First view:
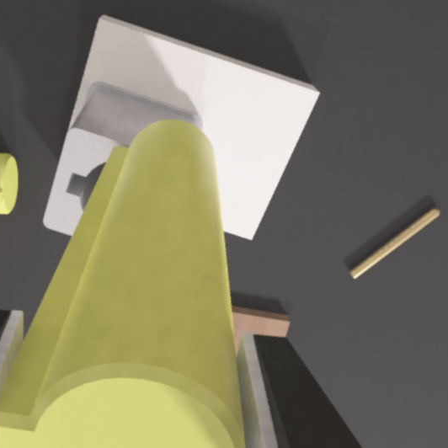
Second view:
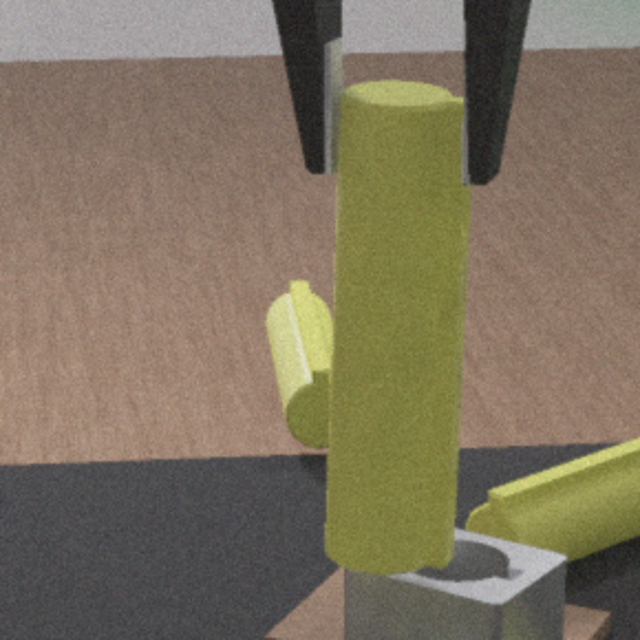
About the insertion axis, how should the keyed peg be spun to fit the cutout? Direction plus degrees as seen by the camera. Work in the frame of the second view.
CW 13°

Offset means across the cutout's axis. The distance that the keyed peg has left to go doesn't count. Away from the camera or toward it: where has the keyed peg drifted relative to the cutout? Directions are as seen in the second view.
Toward it

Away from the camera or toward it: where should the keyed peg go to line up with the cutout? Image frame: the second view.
Away from it

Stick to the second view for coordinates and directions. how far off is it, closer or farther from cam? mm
closer, 11 mm

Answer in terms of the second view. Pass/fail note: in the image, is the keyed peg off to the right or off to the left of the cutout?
Off to the left

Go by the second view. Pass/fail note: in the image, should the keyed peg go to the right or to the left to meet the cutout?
To the right

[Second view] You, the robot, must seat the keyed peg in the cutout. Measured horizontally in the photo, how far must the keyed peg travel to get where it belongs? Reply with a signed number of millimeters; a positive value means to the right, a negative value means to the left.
+19 mm

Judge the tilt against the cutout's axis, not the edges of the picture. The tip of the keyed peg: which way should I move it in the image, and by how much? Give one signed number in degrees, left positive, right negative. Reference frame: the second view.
-2°

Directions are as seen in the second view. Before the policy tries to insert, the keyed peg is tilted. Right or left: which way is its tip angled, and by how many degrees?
Left, 2 degrees

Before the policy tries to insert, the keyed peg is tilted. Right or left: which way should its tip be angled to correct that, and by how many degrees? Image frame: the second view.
Right, 2 degrees
